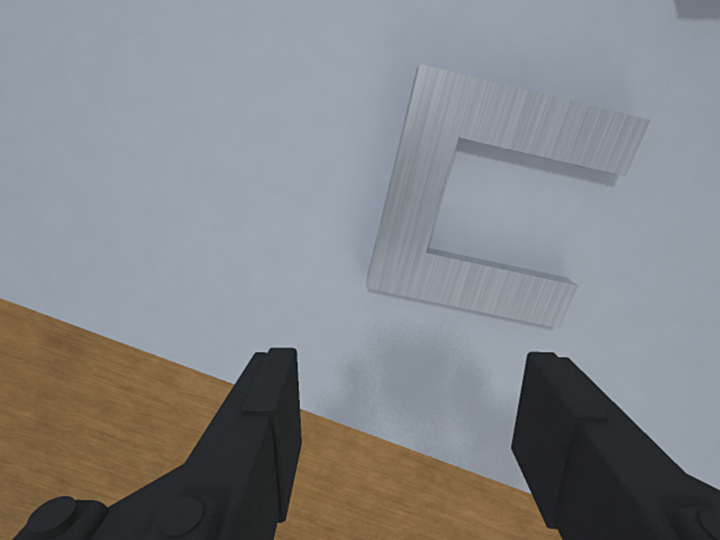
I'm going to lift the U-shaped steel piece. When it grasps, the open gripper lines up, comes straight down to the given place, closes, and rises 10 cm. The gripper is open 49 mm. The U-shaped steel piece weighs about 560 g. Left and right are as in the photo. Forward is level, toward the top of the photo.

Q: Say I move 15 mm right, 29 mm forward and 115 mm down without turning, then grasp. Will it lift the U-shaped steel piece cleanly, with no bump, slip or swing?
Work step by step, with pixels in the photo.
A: Open fingertips: [367, 194] and [469, 195]
Their height above the table: 3 mm
Way in: clear.
The fingers overlap it by 8 mm from their tips.
Width at the pads: 29 mm
Once gripped, the pads press on it head-on.
Weight: about 560 g
Center of mass: [477, 204], 31 mm horizontally from the middle of where it's gripped
The pads can hold that.
Answer: Yes

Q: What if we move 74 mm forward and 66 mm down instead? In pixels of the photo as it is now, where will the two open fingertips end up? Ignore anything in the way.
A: [321, 75] and [473, 76]

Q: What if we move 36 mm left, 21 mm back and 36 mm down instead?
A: [213, 380] and [360, 383]
